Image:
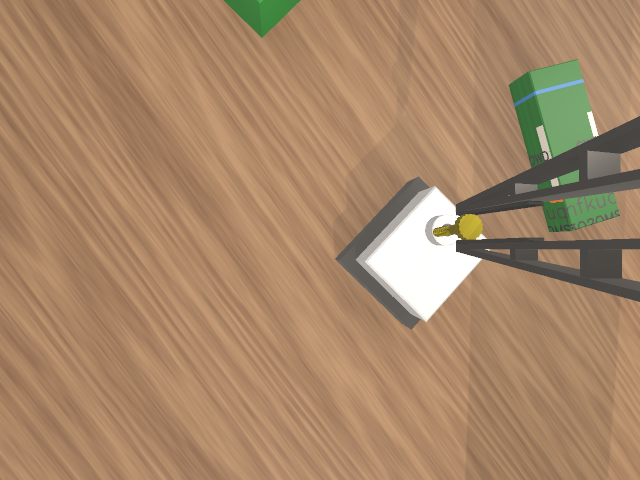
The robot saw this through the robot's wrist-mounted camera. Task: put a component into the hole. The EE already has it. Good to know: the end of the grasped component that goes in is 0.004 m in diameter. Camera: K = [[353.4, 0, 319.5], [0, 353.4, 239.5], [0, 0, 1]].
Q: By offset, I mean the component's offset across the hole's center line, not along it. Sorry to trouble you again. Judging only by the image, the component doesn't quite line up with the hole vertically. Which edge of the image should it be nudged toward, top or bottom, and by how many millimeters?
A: Top, 0.6 mm

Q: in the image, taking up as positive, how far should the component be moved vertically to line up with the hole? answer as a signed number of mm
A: +0.6 mm

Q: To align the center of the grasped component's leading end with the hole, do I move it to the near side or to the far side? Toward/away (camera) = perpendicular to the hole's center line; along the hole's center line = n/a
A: Far side

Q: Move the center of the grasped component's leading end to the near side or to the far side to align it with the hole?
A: Far side

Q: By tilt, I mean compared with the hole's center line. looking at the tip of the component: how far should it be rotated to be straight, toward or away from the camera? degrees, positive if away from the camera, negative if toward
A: +4°

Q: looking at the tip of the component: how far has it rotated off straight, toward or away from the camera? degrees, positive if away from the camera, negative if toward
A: -4°
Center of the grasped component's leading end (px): (437, 232)
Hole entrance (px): (447, 229)
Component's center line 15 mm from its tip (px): (457, 229)
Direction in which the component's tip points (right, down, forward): [-0.19, 0.06, 0.98]

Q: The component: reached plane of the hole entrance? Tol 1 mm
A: Yes
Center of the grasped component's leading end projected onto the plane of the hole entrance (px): (436, 232)
